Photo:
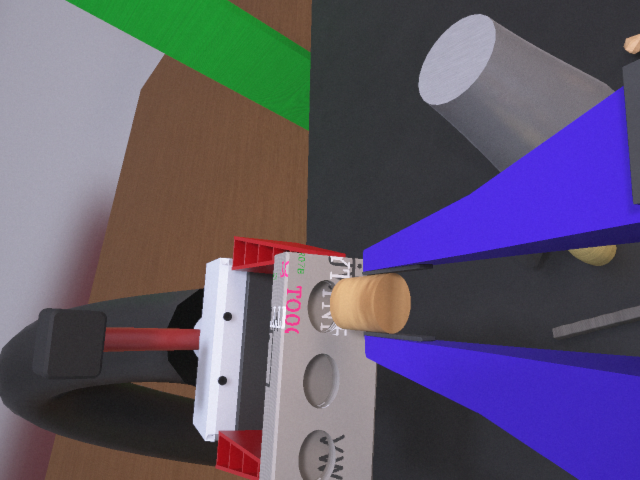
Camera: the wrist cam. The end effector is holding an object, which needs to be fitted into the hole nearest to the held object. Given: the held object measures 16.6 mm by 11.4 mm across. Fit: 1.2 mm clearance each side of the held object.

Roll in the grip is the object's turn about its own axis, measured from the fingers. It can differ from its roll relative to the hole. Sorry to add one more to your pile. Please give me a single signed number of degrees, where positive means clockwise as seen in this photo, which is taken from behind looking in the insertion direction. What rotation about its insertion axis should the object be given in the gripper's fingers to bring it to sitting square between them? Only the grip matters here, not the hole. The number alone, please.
-4

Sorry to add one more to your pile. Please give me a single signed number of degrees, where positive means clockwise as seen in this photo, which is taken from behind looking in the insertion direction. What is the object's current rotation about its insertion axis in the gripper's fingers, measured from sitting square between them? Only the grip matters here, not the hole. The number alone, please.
4

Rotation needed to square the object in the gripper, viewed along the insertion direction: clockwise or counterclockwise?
Counterclockwise

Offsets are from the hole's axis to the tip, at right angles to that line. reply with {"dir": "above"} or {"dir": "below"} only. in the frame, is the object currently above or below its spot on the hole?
{"dir": "above"}

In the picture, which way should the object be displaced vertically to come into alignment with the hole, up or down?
Down

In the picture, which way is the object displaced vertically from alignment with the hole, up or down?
Up
